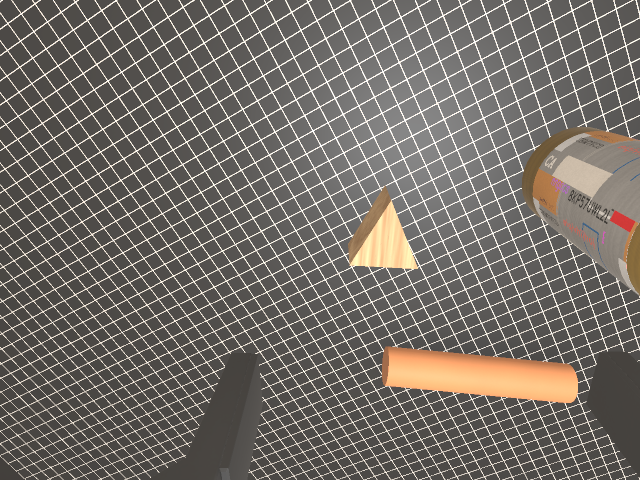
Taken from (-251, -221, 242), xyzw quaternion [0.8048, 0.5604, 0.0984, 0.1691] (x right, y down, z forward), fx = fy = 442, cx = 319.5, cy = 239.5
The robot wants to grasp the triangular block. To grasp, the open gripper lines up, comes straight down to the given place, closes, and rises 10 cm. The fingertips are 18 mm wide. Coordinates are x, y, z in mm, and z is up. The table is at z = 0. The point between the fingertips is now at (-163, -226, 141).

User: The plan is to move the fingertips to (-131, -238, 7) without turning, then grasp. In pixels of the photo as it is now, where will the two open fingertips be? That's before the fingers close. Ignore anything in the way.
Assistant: (299, 273) and (455, 272)

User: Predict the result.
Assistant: The fingers miss it, and close on air.

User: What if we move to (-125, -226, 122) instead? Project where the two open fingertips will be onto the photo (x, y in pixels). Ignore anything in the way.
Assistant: (312, 423) and (577, 424)

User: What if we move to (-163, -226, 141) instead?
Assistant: (260, 378) and (591, 378)
